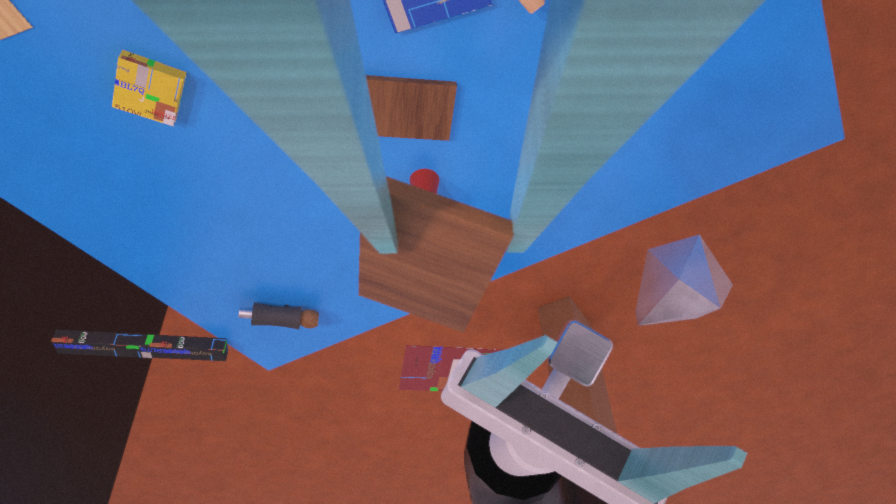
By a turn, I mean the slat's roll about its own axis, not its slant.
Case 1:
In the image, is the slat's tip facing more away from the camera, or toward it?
away
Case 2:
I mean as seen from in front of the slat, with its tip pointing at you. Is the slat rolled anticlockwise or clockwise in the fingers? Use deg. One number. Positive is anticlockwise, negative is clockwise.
18
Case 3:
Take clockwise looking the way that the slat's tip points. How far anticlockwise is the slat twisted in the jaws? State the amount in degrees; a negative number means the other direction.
-18
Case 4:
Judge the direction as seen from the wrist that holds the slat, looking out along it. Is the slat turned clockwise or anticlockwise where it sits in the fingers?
clockwise
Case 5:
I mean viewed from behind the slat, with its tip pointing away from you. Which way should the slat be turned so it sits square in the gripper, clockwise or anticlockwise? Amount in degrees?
18° anticlockwise
